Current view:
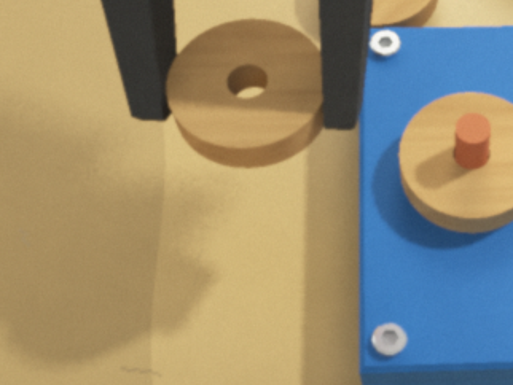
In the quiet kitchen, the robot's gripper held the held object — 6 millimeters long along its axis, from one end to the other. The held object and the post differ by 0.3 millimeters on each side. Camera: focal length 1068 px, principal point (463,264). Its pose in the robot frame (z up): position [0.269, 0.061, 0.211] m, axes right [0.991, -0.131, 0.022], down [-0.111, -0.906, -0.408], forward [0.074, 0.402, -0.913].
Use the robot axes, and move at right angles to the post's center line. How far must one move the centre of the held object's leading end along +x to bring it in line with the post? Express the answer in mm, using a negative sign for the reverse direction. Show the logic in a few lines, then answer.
Move right ≈ 37.9 mm, along [1.00, 0.00, 0.00]
Move farther from the camera ≈ -6.3 mm, along [0.00, 1.00, 0.00]
x: 37.9 × 1.0 + -6.3 × 0.0 = 37.9 mm
So: 37.9
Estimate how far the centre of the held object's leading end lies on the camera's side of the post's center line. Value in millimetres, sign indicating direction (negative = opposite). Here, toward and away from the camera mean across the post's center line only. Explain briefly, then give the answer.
Lower end at (253,103), post at (473,127)
Gap along the axis ≈ 5.4 mm
Pushed straight on, it lands at (258,120)
Its miss has a component of 30.1 px farther from the camera
Scale that way ≈ 4.8 px/mm
Offset = 30.1 / 4.8 = 6.3 mm
So: -6.3
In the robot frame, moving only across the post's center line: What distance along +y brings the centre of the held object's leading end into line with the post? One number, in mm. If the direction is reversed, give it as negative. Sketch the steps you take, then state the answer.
Move right ≈ 37.9 mm, along [1.00, 0.00, 0.00]
Move farther from the camera ≈ -6.3 mm, along [0.00, 1.00, 0.00]
y: 37.9 × 0.0 + -6.3 × 1.0 = -6.3 mm
So: -6.3
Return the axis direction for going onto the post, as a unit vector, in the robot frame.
[0.00, 0.00, -1.00]
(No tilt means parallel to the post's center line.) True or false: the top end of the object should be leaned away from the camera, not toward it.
False
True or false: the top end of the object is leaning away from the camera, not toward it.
True
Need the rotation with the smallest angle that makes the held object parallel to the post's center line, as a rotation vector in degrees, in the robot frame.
[3, 0, 0]
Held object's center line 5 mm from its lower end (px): (248,86)
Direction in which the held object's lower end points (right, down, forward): [-0.02, 0.46, 0.89]
